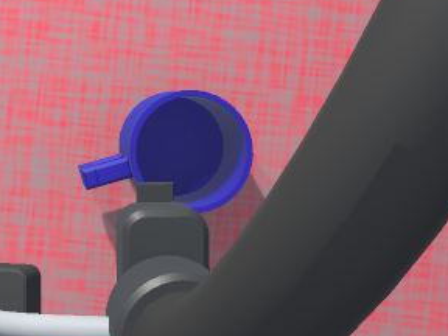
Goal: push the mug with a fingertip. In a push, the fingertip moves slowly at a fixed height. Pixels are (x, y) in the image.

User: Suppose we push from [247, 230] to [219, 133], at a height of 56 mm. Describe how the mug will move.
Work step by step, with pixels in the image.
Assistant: In the image, it goes mostly up.
The center of mass is at [170, 151]. Projected to the push's height, it's at [174, 152].
The push's line passes right of the center of mass.
Pushing up, right of the center of mass, turns it counterclockwise.
Answer: It slides, and turns counterclockwise by about 50° (seen from above).
